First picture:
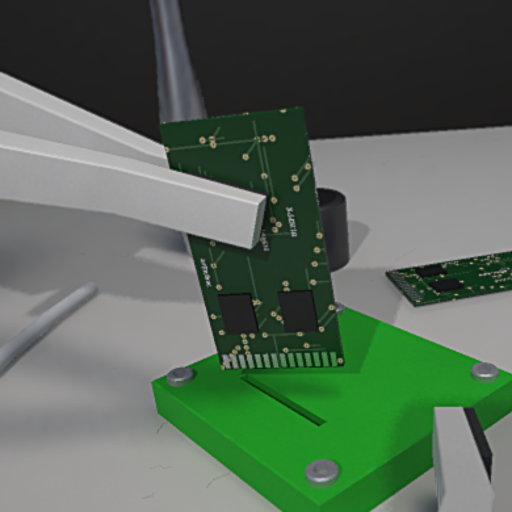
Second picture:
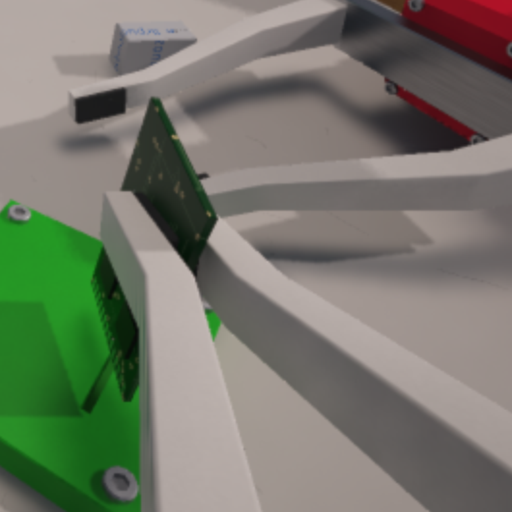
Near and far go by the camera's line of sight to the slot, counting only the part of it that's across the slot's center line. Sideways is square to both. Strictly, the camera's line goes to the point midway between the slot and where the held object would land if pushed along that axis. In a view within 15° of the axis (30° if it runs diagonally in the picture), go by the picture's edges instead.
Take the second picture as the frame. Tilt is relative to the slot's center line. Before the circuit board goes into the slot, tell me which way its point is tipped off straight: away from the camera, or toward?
Away
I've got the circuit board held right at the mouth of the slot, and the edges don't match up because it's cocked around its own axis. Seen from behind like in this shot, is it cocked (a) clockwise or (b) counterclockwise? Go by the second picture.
b
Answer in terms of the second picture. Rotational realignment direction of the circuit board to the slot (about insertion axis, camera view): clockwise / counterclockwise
clockwise
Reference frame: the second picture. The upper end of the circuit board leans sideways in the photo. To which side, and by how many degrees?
Right, 3°
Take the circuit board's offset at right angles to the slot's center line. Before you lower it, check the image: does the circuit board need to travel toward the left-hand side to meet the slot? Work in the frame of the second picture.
No
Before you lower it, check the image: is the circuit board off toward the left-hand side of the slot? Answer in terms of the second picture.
Yes
